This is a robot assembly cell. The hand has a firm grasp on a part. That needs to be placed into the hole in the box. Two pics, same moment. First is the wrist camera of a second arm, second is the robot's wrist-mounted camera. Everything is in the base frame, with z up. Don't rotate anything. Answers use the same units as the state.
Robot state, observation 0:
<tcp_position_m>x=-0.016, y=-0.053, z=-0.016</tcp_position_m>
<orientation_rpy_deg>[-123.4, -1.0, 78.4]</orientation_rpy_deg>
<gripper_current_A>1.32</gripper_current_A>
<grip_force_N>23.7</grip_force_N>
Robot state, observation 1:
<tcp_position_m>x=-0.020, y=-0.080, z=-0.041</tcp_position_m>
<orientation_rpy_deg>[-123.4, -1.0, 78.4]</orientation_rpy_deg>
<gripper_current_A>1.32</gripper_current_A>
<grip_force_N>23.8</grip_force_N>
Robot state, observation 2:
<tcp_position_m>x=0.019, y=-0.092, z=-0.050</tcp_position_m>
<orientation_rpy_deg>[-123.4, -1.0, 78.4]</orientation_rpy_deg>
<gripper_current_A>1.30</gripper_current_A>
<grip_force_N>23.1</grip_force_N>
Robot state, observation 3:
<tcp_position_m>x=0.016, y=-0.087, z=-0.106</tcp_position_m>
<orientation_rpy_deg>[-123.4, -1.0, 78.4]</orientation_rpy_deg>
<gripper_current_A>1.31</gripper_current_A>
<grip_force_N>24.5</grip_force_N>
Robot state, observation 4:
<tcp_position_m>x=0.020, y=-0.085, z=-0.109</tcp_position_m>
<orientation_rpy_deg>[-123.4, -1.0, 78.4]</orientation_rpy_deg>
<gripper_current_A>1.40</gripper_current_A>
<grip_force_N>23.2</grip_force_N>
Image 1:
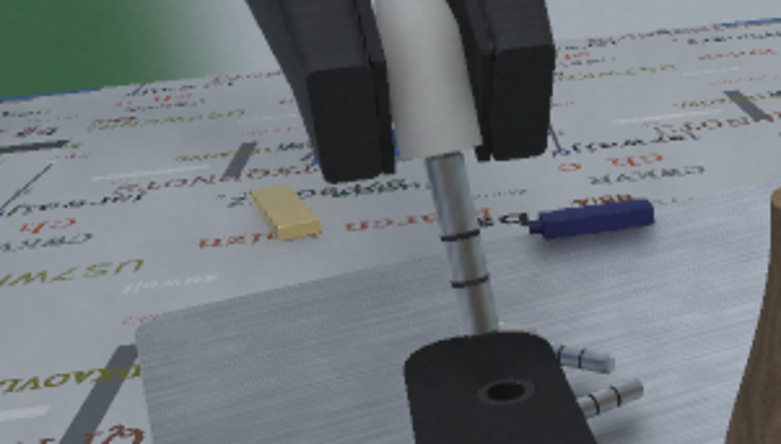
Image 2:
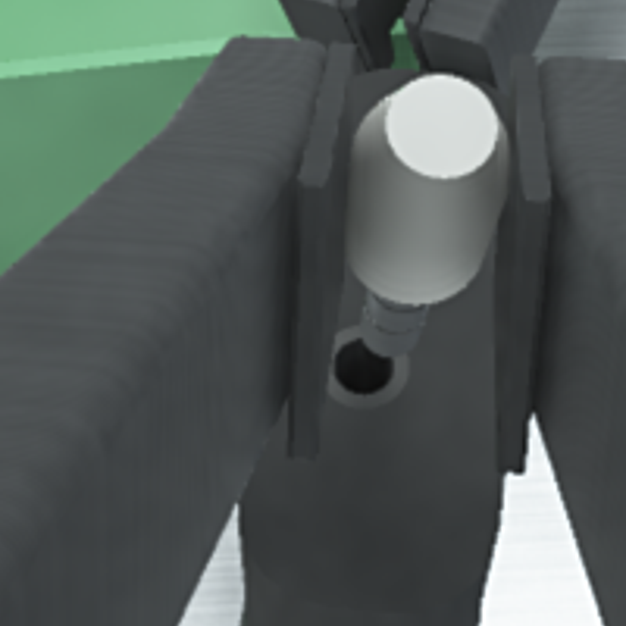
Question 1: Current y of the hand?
-0.085
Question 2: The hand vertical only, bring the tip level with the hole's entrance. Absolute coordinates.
x=0.020, y=-0.085, z=-0.120
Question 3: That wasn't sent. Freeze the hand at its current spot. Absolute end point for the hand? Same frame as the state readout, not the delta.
x=0.020, y=-0.085, z=-0.109
